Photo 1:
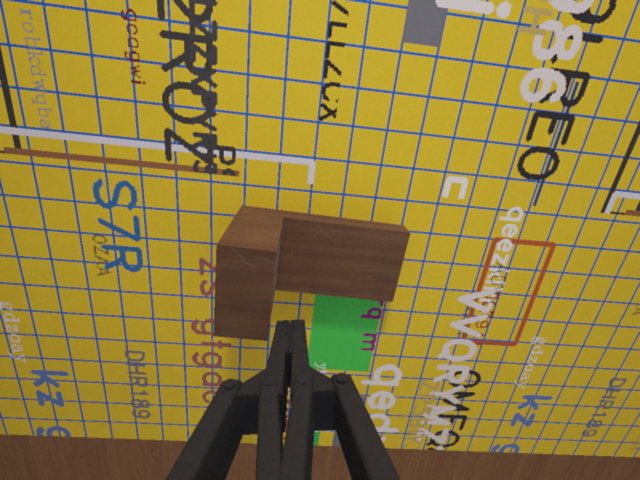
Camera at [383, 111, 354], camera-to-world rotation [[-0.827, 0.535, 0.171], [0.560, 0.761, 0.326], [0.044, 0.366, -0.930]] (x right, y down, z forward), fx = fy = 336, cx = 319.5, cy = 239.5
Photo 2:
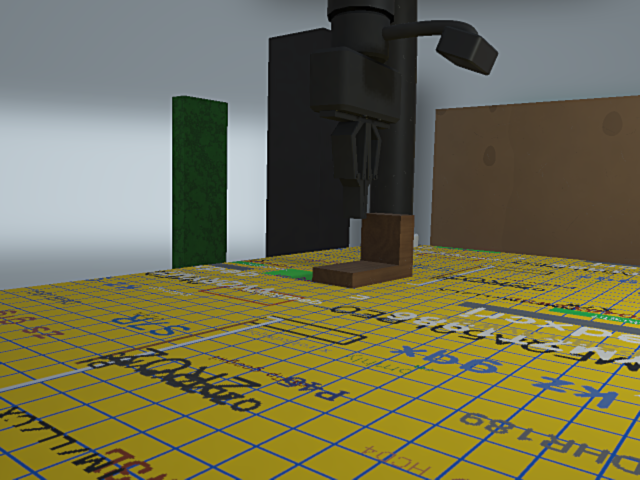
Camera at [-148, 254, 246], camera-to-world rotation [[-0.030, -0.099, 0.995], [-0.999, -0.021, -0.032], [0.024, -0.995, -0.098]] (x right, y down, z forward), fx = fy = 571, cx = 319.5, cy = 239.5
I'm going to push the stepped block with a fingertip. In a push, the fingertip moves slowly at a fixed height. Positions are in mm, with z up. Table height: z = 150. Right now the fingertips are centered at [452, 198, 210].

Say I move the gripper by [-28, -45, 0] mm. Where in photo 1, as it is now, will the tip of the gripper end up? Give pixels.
[285, 242]

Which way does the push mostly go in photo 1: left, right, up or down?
up

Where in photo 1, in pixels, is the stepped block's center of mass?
[290, 262]

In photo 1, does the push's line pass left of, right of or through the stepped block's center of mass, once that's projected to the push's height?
Through it

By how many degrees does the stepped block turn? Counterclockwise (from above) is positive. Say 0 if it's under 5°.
0
